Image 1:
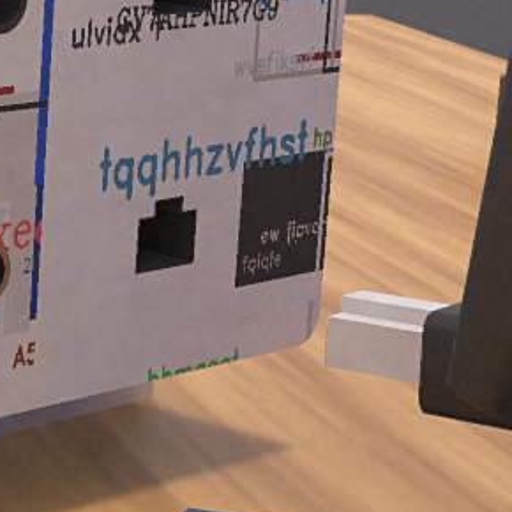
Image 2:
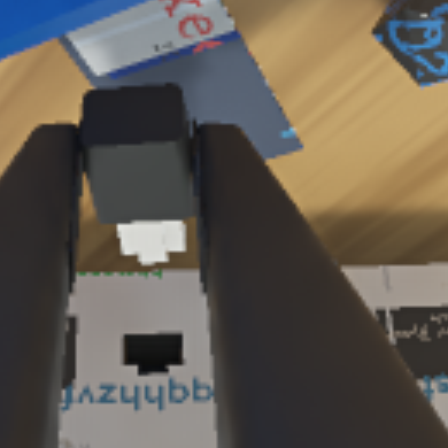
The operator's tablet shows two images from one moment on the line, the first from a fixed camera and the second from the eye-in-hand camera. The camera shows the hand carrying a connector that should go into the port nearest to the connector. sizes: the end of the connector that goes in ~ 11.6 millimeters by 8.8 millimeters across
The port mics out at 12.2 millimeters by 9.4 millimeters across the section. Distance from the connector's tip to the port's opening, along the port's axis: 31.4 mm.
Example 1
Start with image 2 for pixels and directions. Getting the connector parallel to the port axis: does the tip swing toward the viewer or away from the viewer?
toward
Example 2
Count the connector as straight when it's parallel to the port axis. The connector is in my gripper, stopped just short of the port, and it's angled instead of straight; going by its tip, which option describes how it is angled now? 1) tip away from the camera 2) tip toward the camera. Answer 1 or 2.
1
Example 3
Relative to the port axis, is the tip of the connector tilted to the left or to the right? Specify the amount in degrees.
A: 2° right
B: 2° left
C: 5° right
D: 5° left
C
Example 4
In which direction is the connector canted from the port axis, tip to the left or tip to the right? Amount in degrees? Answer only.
right, 5°
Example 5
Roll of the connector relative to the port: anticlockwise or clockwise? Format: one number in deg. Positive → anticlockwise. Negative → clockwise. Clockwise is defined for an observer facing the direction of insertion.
0
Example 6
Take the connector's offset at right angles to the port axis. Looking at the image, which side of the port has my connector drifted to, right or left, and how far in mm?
Right, 0.7 mm
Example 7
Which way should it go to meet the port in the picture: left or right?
Left
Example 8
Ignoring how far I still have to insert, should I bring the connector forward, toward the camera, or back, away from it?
I should bring it forward.
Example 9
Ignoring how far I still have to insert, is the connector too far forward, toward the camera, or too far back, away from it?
It's too far back.
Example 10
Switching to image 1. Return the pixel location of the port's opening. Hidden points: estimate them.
x=166, y=241
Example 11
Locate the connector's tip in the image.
x=348, y=334
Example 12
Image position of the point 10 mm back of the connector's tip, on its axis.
x=417, y=346
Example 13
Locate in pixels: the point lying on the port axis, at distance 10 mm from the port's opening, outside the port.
x=223, y=253
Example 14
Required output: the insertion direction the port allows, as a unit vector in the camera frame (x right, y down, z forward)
[-0.68, -0.19, 0.70]
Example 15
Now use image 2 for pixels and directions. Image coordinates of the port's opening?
x=153, y=349
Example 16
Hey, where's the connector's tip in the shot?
x=153, y=239
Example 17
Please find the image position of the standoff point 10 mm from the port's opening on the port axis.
x=152, y=325
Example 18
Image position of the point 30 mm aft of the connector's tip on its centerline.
x=136, y=142
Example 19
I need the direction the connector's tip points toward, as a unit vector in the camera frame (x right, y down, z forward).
[0.11, 0.62, 0.77]
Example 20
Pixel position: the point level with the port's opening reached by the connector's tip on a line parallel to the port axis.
x=155, y=321
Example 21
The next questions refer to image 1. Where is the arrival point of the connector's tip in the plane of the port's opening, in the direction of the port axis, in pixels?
x=160, y=289
